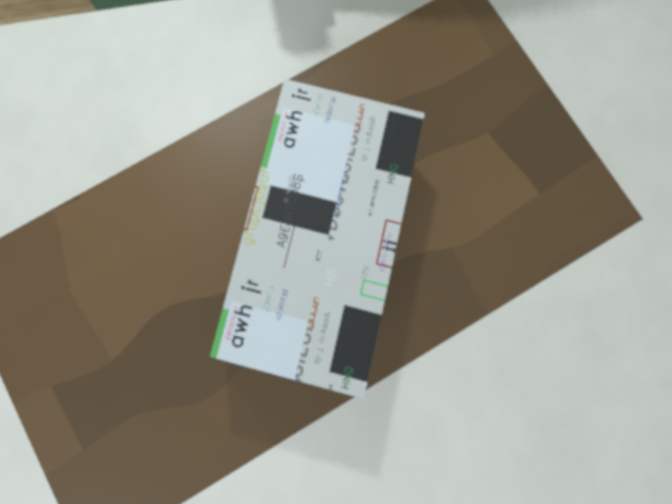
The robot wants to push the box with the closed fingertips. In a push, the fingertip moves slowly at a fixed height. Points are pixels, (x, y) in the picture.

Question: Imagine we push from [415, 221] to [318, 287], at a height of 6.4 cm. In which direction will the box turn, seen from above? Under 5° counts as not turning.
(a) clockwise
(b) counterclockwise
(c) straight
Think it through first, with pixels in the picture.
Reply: In the picture, it goes mostly left.
The center of mass is at [316, 234]. Projected to the push's height, it's at [319, 231].
The push's line passes below the center of mass.
Pushing left, below the center of mass, turns it clockwise.
Answer: a
